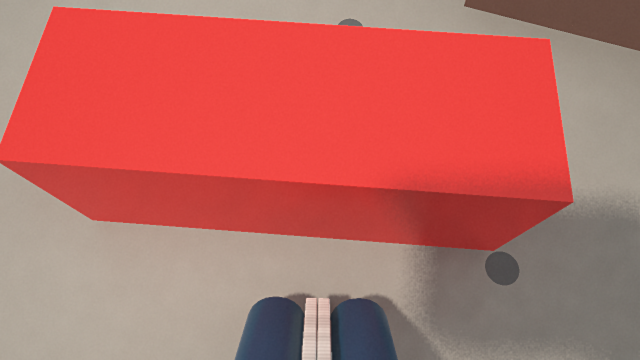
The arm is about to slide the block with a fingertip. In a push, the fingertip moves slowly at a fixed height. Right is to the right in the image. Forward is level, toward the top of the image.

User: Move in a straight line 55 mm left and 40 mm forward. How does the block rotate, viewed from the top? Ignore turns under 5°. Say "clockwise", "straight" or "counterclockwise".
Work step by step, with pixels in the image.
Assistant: The push goes from [317, 322] to [95, 155].
In the image, it goes mostly left.
The center of mass is at [294, 140]. Projected to the push's height, it's at [296, 160].
The push's line passes below the center of mass.
Pushing left, below the center of mass, turns it clockwise.
Answer: clockwise

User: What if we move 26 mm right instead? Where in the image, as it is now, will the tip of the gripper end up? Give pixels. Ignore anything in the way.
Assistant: [440, 322]

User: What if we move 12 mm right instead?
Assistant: [373, 322]
